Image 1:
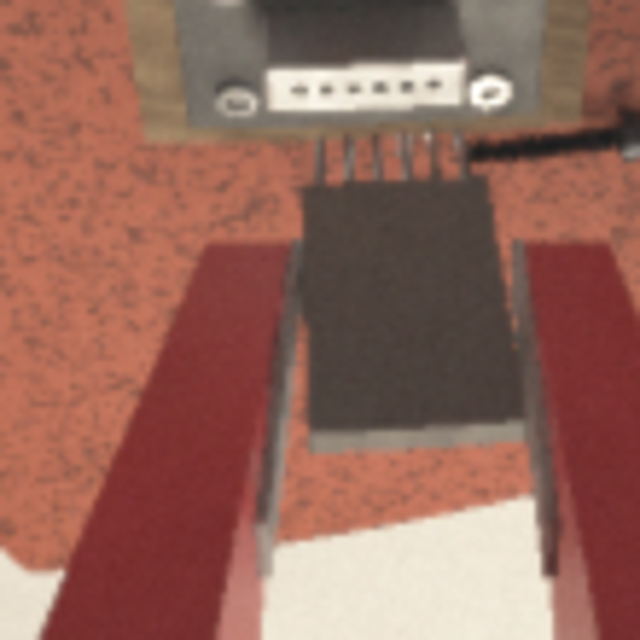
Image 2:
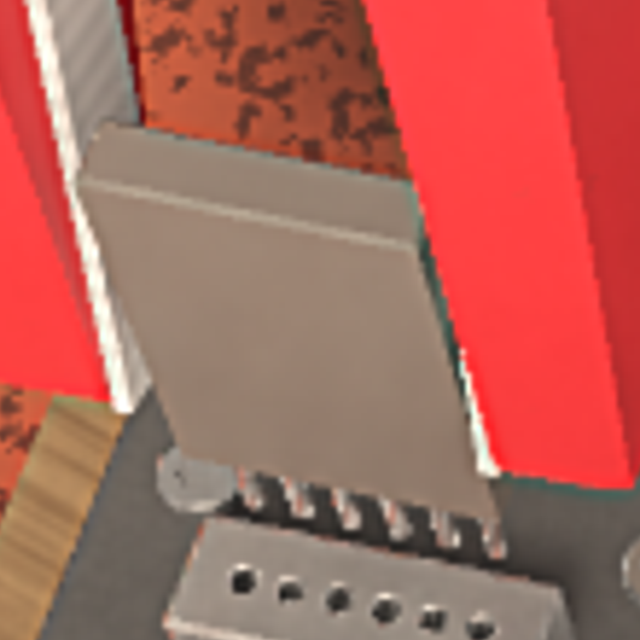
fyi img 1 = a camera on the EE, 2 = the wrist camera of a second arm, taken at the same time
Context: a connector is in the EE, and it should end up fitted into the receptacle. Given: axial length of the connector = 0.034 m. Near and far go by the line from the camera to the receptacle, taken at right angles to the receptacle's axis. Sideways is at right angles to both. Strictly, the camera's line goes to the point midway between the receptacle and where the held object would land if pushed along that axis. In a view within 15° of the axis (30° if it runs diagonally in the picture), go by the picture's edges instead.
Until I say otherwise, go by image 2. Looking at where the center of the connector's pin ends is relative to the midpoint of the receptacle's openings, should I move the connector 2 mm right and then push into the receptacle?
No. That move goes the wrong way. Shift the connector 2 mm left. Then guide it straight in.
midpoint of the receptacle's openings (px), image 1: [366, 88]
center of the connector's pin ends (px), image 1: [389, 136]
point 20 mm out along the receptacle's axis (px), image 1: [380, 247]
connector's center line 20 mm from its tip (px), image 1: [405, 303]
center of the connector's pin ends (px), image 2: [376, 525]
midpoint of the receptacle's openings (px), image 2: [361, 604]
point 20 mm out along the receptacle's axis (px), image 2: [294, 431]
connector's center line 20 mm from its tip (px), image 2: [308, 331]
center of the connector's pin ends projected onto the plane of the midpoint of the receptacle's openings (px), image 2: [400, 589]
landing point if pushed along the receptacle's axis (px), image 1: [384, 78]

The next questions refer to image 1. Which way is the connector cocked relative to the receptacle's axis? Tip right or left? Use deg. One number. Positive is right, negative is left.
0

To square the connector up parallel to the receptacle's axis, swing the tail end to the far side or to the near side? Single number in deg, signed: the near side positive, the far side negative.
-2

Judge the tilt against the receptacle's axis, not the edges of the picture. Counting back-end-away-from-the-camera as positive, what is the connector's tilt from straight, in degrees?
-2 degrees
